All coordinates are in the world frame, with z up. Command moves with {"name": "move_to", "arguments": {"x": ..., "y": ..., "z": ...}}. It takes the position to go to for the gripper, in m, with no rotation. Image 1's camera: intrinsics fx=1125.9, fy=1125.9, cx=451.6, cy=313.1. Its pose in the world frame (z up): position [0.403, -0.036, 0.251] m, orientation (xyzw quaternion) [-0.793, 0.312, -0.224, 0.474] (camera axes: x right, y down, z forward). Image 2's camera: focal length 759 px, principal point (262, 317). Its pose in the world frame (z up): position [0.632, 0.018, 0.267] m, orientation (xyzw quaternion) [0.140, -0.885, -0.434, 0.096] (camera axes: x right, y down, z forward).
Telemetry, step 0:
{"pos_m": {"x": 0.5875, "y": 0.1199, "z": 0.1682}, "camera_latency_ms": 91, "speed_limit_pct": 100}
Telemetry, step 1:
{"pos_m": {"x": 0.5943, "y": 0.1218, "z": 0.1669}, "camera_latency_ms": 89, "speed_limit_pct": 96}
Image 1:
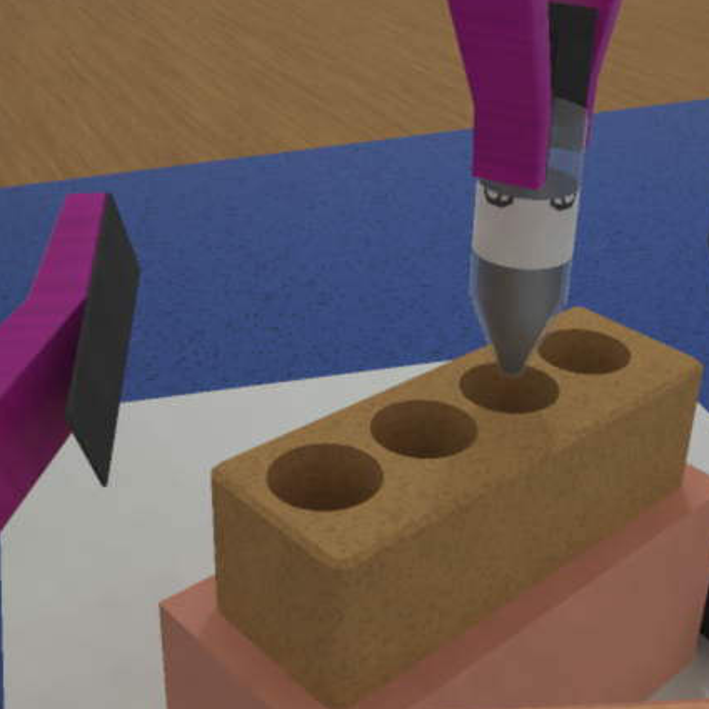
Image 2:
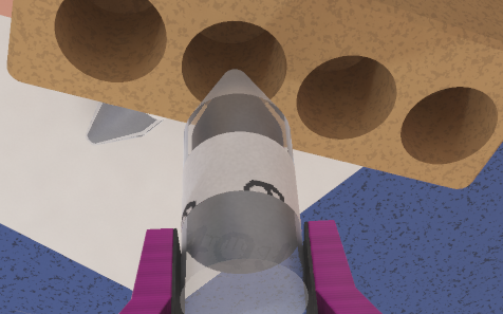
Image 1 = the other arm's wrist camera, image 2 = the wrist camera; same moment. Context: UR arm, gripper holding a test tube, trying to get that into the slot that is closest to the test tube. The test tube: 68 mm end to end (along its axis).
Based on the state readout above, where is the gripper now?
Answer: {"x": 0.5943, "y": 0.1218, "z": 0.1669}

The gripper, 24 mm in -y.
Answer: {"name": "move_to", "arguments": {"x": 0.5943, "y": 0.0978, "z": 0.1669}}

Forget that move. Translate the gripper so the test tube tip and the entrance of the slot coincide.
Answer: {"name": "move_to", "arguments": {"x": 0.5943, "y": 0.1218, "z": 0.1625}}
